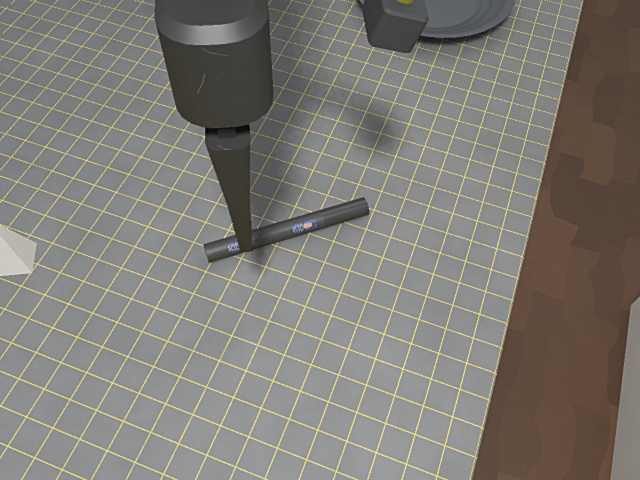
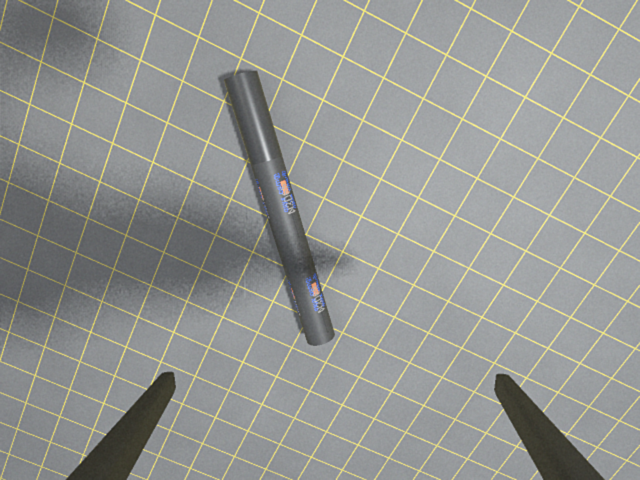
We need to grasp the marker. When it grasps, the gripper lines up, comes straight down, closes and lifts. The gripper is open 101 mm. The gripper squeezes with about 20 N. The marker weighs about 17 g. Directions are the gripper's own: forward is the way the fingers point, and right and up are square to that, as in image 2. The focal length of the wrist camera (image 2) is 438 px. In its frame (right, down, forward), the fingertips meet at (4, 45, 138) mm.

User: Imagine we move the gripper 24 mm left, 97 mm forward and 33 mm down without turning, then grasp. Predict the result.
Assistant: It's held firmly, and lifts cleanly.

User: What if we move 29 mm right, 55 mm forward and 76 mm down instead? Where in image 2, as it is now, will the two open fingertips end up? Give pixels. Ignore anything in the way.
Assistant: (290, 449) and (499, 451)

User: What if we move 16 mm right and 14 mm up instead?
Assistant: (221, 341) and (552, 343)
